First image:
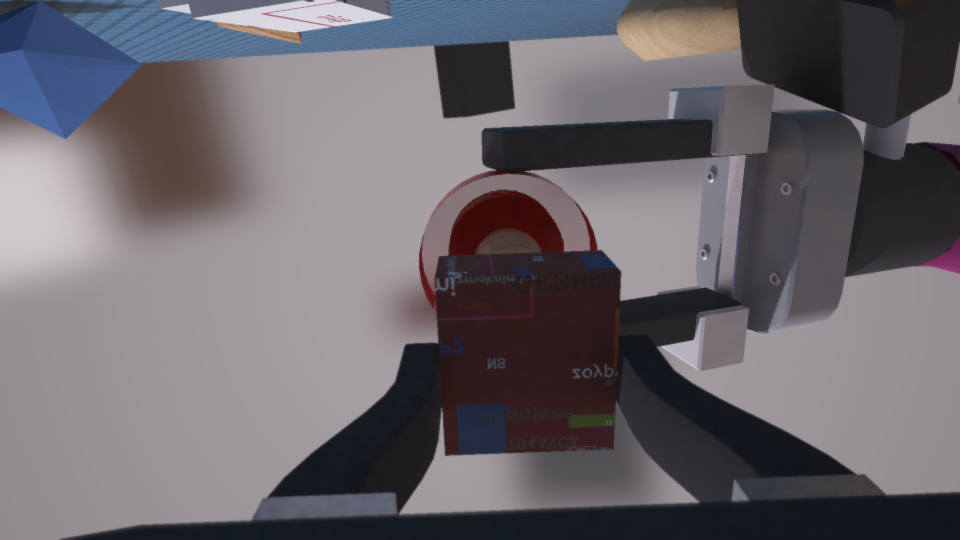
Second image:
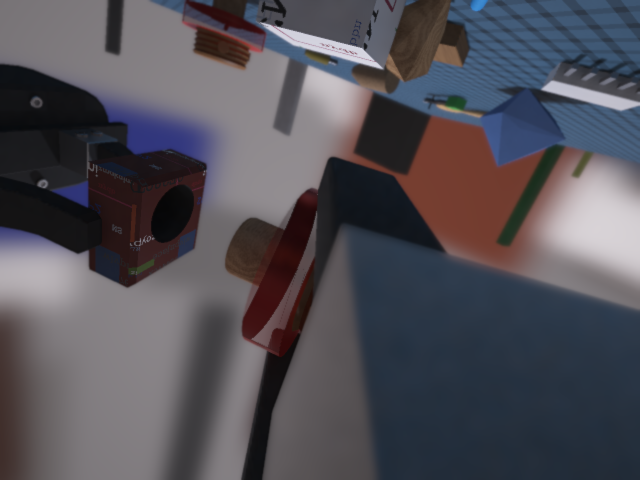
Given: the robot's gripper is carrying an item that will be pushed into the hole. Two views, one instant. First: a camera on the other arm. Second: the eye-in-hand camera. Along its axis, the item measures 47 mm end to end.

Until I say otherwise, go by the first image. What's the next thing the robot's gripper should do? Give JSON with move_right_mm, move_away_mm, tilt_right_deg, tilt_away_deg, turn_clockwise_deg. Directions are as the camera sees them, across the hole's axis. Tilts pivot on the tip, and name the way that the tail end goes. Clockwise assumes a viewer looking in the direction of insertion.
{"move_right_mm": 0.2, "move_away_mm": -0.4, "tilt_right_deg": 0, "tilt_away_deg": 0, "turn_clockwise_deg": 0}
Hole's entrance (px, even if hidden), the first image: (522, 316)
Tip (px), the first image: (512, 281)
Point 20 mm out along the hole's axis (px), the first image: (515, 289)
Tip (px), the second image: (241, 244)
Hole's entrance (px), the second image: (174, 214)
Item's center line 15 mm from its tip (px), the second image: (278, 260)
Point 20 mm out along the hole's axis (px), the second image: (220, 234)
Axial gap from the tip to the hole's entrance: 29 mm
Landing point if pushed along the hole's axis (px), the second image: (174, 214)
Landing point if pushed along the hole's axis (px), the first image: (521, 317)

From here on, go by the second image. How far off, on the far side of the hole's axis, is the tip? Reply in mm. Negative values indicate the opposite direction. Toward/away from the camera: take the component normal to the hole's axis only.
0
